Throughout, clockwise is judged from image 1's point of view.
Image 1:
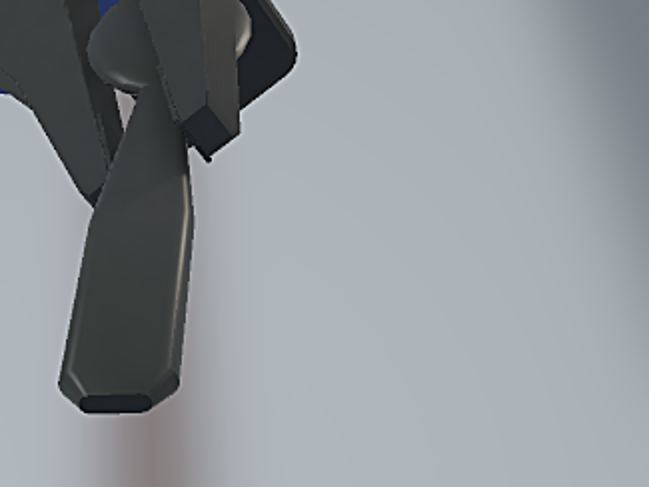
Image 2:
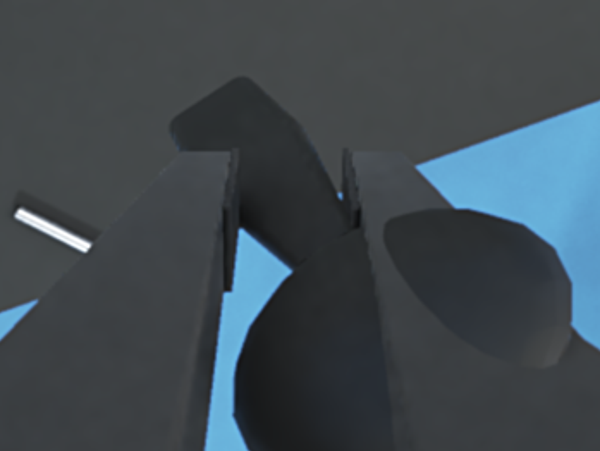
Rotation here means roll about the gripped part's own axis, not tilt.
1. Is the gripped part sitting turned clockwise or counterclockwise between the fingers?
clockwise
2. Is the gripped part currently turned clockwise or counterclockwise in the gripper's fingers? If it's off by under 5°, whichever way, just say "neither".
clockwise
